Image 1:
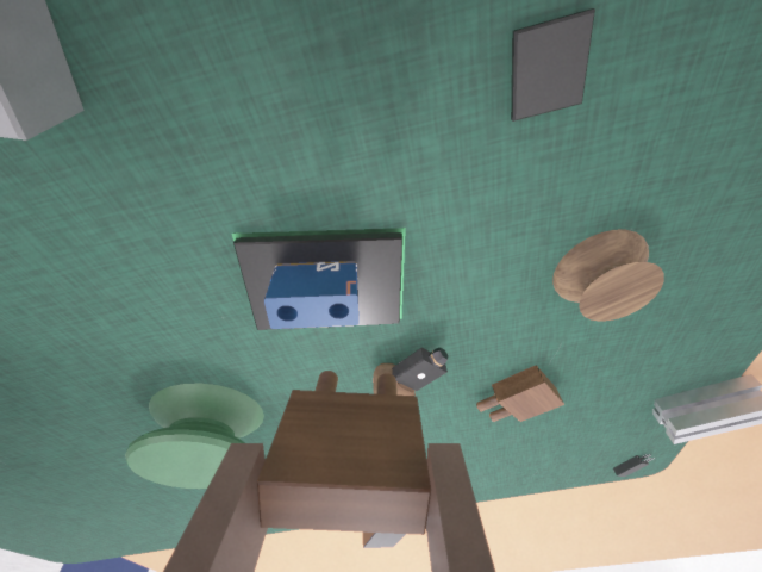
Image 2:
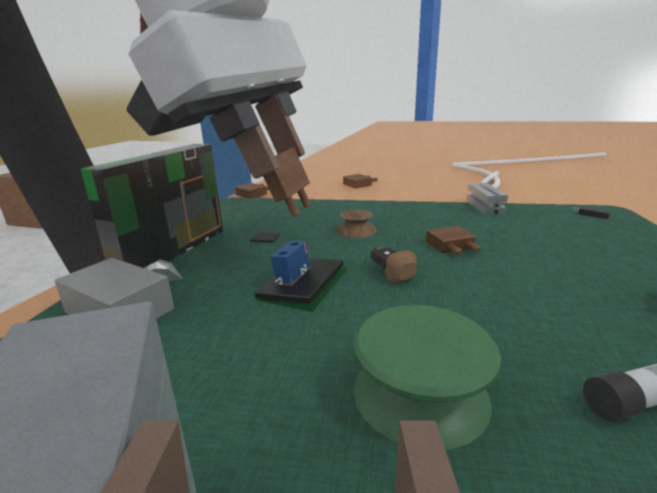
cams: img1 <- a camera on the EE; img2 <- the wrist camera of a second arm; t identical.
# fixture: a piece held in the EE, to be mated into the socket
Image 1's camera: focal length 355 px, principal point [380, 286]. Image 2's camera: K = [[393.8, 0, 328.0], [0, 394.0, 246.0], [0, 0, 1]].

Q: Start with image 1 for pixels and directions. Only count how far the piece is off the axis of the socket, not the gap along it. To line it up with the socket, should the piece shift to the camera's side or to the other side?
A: the camera's side
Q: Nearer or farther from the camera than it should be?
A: farther
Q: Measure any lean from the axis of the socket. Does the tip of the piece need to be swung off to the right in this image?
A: No.
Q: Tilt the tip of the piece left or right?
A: Left
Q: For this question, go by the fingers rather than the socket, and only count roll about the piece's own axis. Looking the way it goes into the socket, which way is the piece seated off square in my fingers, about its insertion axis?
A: Clockwise
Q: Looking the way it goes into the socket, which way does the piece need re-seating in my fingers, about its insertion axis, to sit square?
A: Counterclockwise
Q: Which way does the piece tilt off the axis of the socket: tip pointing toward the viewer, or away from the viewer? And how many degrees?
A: 16° away
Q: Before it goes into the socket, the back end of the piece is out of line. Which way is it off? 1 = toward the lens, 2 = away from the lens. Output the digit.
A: 1
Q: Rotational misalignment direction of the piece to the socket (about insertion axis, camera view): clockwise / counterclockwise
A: clockwise
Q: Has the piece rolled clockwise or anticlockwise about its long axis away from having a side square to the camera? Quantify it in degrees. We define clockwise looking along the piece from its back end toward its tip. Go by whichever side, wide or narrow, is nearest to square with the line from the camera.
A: 3° anticlockwise
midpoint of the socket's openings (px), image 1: [313, 312]
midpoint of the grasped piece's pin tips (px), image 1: [357, 379]
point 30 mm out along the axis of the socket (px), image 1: [302, 390]
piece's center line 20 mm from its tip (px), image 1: [352, 430]
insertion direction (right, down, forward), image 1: [-0.07, -0.58, 0.81]
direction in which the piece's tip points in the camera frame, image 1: [0.00, -0.33, 0.94]
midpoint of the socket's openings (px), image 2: [288, 248]
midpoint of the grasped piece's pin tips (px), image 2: [302, 210]
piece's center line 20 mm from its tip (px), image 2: [289, 183]
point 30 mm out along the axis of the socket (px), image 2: [281, 204]
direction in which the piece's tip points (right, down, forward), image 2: [0.40, 0.87, 0.28]
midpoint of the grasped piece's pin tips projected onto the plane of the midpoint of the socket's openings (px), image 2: [306, 241]
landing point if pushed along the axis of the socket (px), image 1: [356, 326]
